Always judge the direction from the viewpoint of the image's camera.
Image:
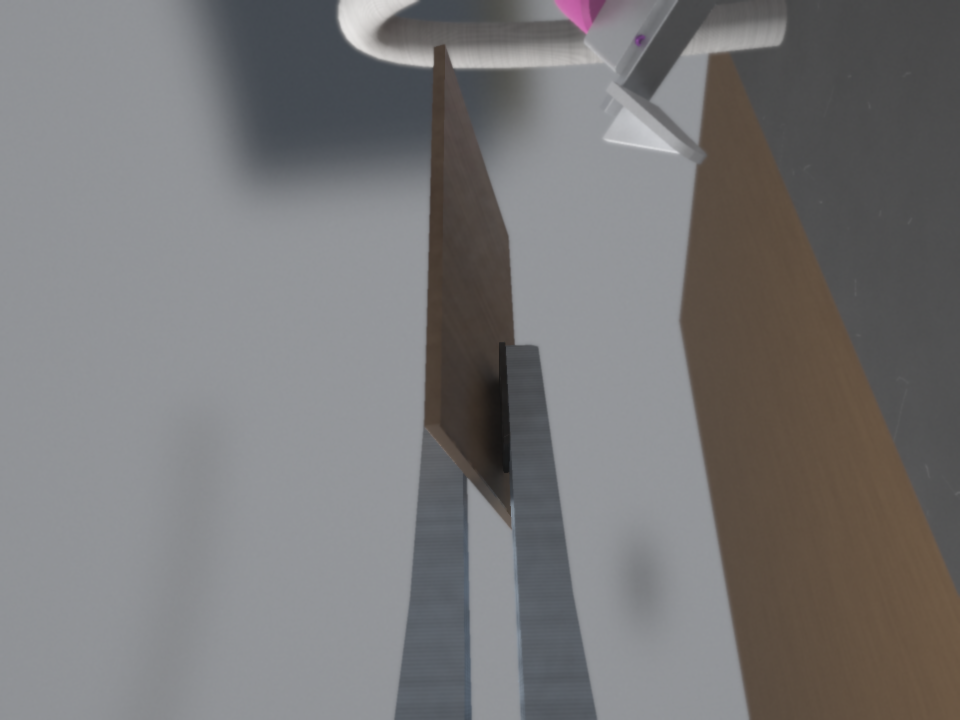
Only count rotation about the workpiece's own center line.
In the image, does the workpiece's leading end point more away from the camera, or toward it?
Away

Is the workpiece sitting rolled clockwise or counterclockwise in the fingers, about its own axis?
Counterclockwise

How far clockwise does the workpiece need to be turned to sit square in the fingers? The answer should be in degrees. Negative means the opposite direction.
13
